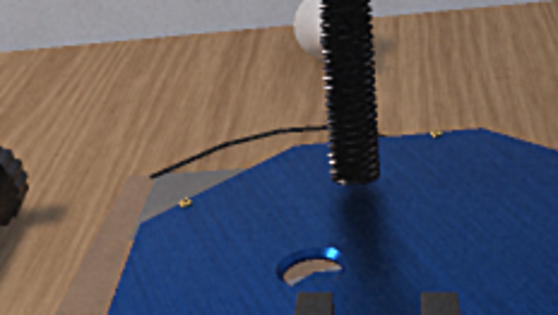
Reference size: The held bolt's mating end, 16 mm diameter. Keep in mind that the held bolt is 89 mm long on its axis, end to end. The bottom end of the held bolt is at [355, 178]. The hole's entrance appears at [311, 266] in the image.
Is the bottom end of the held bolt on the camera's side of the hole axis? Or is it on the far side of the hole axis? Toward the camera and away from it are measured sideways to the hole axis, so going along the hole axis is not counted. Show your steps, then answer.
Leading end at [355, 178], hole at [311, 266]
Gap along the axis ≈ 4.0 mm
Pushed straight in, it lands at [356, 189]
Its miss has a component of 69.9 px away from the camera
Scale that way ≈ 1.68 px/mm
Offset = 69.9 / 1.68 = 41.6 mm
=> far side
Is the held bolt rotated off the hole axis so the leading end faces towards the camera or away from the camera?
towards
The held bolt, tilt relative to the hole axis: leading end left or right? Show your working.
Leading end at [355, 178]
50 mm back along its center line: [345, 11]
If it were straight, that would be at [336, 18]
The difference has a component of 10.6 px right
At about 3.53 px/mm, that's 10.6 / 3.53 = 3.0 mm
Its tail end leans asin(3.0 / 50) = 3° that way, so its leading end points left
=> left
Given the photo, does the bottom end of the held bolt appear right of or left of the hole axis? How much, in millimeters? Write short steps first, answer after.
Leading end at [355, 178], hole at [311, 266]
Gap along the axis ≈ 4.0 mm
Pushed straight in, it lands at [356, 189]
Its miss has a component of 55.1 px right
Scale that way ≈ 3.41 px/mm
Offset = 55.1 / 3.41 = 16.2 mm
=> 16.2 mm right
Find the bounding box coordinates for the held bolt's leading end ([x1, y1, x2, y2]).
[332, 171, 379, 186]
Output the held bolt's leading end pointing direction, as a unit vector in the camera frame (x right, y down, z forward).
[0.05, 0.90, 0.44]
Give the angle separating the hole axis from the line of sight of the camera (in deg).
58
